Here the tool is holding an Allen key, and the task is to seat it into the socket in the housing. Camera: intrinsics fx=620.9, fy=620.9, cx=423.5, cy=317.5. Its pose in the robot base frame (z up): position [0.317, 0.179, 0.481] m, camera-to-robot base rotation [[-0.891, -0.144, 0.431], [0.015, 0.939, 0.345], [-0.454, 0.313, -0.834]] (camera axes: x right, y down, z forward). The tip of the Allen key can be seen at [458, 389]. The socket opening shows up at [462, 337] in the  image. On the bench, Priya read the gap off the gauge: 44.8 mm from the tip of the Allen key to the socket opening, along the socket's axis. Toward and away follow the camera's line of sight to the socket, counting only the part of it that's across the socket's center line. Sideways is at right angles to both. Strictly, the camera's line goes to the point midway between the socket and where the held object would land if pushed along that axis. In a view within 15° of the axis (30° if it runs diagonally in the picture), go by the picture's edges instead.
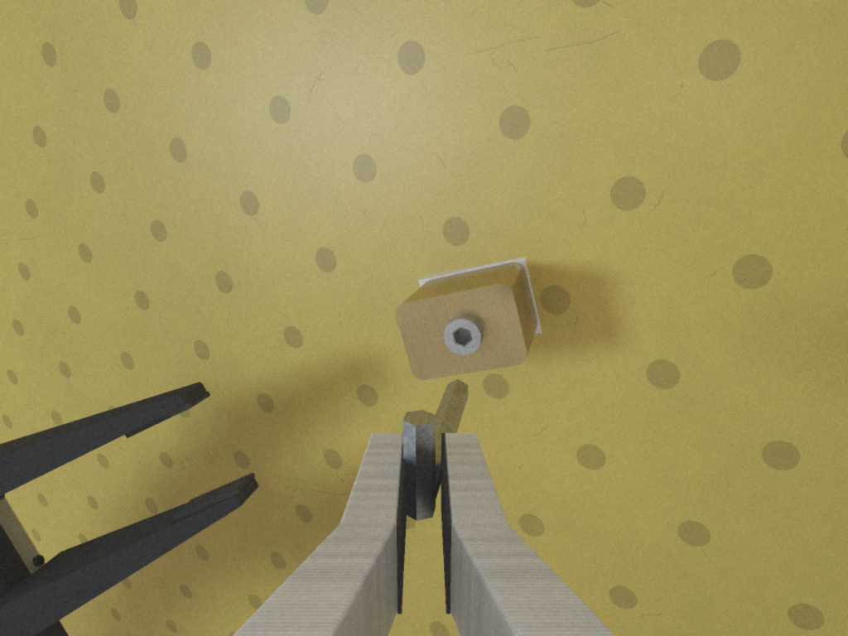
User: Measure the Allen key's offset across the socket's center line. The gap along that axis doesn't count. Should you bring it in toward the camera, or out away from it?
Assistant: Out away from it
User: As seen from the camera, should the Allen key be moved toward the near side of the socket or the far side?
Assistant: far
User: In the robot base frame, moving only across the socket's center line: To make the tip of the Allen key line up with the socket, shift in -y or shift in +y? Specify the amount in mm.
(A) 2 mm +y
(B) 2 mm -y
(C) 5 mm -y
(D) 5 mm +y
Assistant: A
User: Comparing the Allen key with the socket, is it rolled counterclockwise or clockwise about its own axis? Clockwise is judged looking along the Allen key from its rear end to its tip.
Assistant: Clockwise
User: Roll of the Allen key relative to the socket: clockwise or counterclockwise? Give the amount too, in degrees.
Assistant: 16 degrees clockwise
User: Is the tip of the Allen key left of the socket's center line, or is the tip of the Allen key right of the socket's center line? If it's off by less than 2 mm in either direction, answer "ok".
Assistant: Right
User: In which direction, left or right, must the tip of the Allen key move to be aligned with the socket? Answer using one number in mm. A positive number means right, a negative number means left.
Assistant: -6
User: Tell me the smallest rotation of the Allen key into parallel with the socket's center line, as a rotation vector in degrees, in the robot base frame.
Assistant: [2, 4, 1]
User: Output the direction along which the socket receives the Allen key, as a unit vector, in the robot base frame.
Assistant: [0.20, 0.06, -0.98]
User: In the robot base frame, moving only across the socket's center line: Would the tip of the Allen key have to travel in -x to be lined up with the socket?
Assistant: No
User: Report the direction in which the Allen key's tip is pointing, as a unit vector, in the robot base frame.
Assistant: [0.26, 0.02, -0.96]
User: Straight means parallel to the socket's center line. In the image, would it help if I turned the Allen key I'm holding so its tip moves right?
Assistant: Yes
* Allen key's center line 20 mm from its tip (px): [443, 429]
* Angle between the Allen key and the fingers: 13 degrees
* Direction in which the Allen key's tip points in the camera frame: [0.20, -0.32, 0.93]
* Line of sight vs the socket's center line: 22 degrees
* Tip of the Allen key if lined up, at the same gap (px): [424, 394]
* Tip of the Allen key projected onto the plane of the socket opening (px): [489, 332]
